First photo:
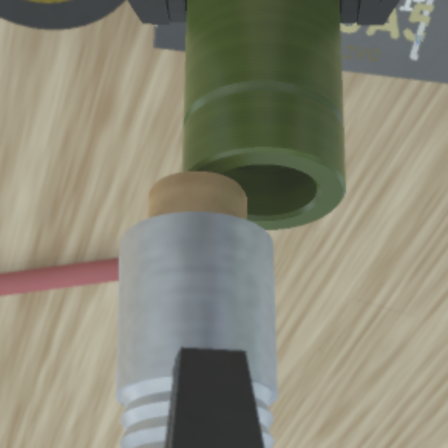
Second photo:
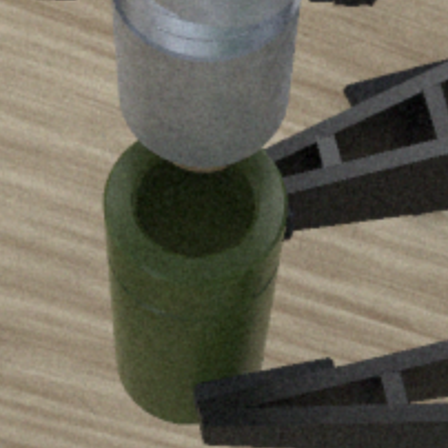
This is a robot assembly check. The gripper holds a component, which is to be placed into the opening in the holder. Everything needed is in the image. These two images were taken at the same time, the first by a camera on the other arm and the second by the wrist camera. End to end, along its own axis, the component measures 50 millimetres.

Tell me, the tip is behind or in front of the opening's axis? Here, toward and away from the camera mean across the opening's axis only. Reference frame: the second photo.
behind
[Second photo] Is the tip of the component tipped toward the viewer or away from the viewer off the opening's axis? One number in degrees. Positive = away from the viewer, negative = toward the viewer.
1
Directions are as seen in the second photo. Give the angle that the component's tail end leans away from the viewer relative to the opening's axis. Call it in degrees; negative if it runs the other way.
-1
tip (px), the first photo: (197, 194)
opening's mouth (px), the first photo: (263, 194)
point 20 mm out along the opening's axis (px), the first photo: (264, 358)
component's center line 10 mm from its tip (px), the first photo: (197, 276)
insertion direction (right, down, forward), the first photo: [-0.01, -0.94, 0.34]
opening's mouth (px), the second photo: (195, 200)
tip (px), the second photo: (203, 127)
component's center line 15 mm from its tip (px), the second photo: (204, 39)
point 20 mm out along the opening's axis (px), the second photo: (200, 83)
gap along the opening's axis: 1 mm
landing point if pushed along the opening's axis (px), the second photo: (202, 134)
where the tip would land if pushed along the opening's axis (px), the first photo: (197, 183)
